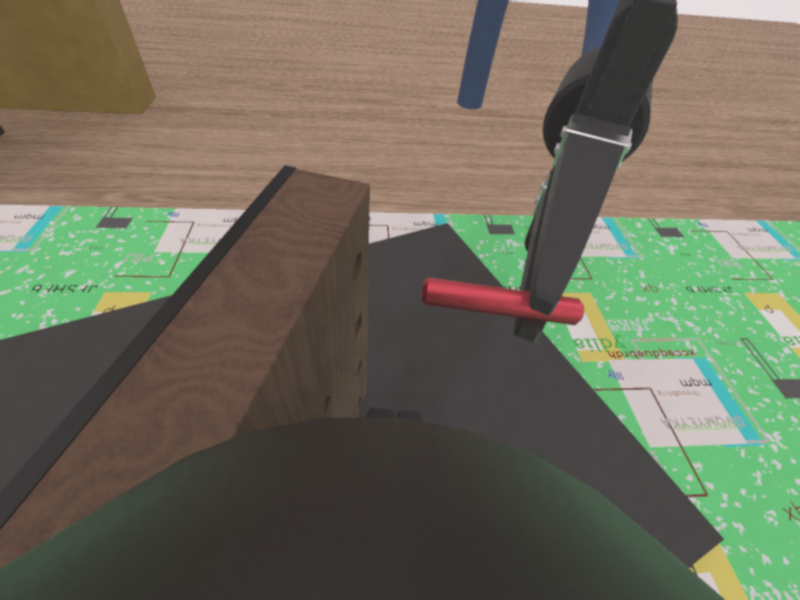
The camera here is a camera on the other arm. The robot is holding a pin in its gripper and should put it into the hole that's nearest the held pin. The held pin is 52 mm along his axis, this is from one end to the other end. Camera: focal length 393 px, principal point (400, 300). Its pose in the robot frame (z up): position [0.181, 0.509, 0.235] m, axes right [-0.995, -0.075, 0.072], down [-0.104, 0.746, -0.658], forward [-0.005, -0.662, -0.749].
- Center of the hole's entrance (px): (357, 265)
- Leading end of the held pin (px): (422, 290)
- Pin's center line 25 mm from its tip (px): (498, 301)
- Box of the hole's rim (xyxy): [353, 252, 361, 279]
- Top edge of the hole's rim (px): (360, 252)
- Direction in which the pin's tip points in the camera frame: [-0.99, -0.14, 0.03]
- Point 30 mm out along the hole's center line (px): (440, 284)
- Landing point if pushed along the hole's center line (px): (350, 274)
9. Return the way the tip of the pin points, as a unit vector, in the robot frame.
[1.00, -0.05, 0.00]
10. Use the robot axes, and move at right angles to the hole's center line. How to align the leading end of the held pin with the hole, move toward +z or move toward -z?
-z
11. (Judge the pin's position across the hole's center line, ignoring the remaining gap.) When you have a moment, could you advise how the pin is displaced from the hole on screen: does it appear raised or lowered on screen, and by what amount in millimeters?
Lowered, 3 mm
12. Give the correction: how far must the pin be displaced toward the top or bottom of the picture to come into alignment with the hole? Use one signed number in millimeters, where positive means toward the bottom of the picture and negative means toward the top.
-3 mm
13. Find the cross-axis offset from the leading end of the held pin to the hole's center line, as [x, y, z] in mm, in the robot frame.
[-1.3, -7.5, -3.2]
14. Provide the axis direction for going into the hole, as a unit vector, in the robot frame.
[0.99, -0.16, 0.00]
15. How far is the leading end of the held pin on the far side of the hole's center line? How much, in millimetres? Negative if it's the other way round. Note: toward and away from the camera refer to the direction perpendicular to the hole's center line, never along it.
-8
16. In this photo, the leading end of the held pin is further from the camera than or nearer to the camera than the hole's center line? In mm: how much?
8 mm nearer
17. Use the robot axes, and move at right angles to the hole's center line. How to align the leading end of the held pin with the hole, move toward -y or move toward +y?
-y
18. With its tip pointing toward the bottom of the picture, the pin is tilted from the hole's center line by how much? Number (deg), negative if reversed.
5
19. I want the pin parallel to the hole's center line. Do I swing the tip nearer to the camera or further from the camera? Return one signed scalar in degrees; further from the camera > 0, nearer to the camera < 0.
4
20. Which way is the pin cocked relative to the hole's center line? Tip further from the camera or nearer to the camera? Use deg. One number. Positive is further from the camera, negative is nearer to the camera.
-4
